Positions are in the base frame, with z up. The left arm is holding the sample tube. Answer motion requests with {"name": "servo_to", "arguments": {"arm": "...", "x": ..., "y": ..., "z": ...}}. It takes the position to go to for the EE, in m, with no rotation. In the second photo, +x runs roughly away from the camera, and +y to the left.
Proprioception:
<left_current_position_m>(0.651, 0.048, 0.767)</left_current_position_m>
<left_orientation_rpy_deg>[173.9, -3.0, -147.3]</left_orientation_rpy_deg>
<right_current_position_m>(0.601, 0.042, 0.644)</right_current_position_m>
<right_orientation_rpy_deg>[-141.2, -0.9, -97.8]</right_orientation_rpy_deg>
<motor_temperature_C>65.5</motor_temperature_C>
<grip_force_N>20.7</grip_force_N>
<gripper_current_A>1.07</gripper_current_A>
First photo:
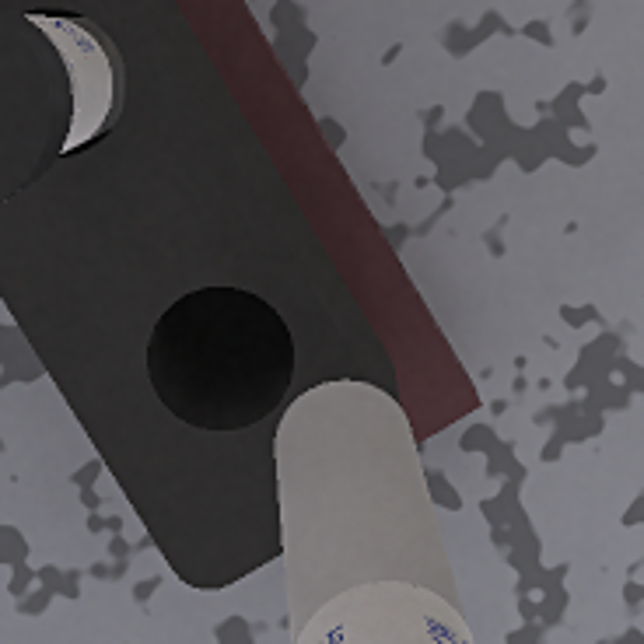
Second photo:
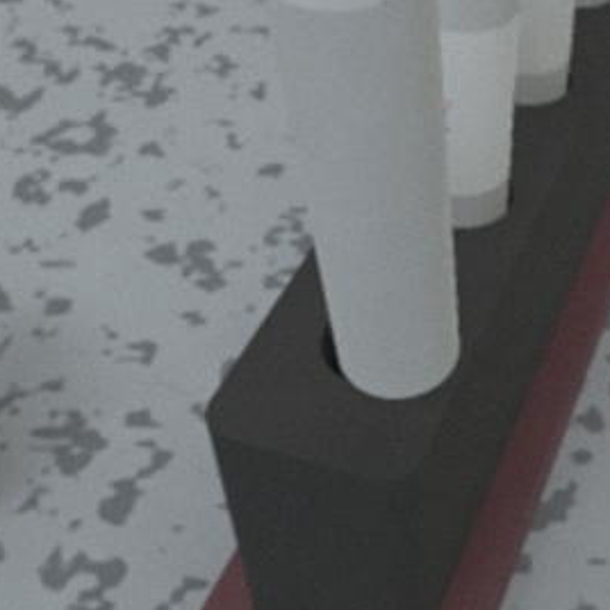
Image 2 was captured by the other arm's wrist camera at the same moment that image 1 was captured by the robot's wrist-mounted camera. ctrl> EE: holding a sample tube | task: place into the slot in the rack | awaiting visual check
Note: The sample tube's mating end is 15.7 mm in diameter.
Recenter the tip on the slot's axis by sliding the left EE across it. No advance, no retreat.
{"name": "servo_to", "arguments": {"arm": "left", "x": 0.667, "y": 0.050, "z": 0.767}}
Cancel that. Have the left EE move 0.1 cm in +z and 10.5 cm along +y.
{"name": "servo_to", "arguments": {"arm": "left", "x": 0.651, "y": 0.153, "z": 0.768}}
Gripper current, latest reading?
1.07 A
